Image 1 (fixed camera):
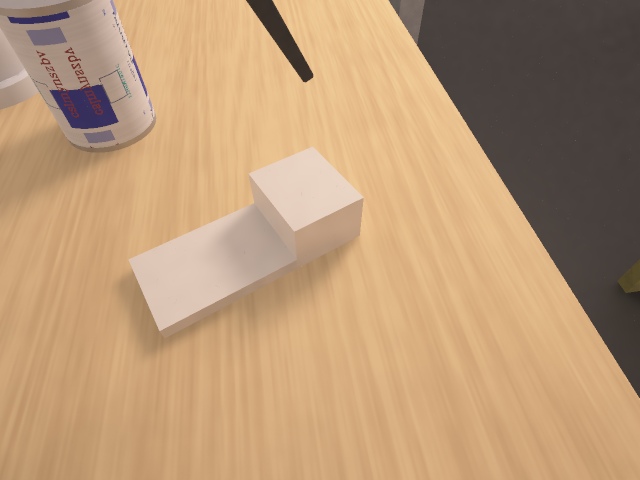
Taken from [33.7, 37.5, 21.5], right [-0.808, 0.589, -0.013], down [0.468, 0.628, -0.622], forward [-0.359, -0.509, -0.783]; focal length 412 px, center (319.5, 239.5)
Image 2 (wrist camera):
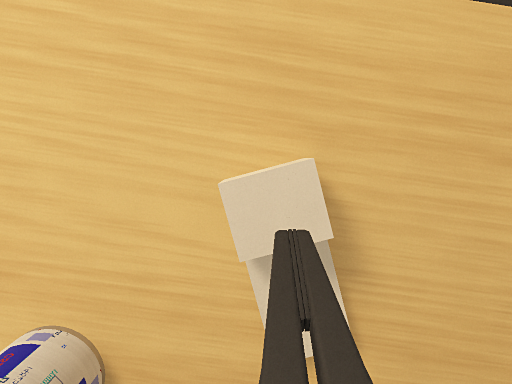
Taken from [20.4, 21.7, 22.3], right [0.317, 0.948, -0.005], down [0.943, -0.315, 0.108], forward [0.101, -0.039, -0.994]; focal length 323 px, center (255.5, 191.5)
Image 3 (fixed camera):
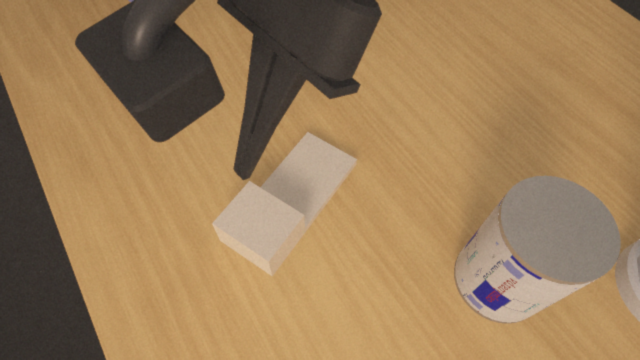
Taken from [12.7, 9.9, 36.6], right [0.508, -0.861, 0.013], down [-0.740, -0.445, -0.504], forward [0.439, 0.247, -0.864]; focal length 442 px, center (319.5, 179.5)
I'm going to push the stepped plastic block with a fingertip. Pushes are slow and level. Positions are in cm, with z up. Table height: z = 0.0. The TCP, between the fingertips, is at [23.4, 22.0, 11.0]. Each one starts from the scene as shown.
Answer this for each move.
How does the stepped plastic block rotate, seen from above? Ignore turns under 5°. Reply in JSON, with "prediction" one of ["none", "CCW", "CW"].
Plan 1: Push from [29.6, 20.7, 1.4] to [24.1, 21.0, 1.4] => {"prediction": "CW"}
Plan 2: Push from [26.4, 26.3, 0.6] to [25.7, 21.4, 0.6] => {"prediction": "none"}
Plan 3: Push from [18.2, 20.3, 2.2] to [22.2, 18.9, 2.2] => {"prediction": "CCW"}
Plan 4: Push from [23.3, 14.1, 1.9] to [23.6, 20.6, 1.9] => {"prediction": "CW"}
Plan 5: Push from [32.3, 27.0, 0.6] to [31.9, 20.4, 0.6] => {"prediction": "CW"}
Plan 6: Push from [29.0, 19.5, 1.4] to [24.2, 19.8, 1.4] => {"prediction": "CW"}
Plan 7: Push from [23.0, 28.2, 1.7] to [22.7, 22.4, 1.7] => {"prediction": "CCW"}
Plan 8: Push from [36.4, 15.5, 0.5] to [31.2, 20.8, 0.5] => {"prediction": "CCW"}
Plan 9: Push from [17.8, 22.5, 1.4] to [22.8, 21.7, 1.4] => {"prediction": "none"}
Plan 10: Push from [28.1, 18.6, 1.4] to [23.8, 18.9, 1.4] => {"prediction": "CW"}
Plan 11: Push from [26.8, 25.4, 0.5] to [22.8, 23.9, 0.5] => {"prediction": "CCW"}
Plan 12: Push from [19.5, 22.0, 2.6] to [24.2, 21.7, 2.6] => {"prediction": "none"}
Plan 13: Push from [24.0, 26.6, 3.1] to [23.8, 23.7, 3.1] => {"prediction": "CCW"}
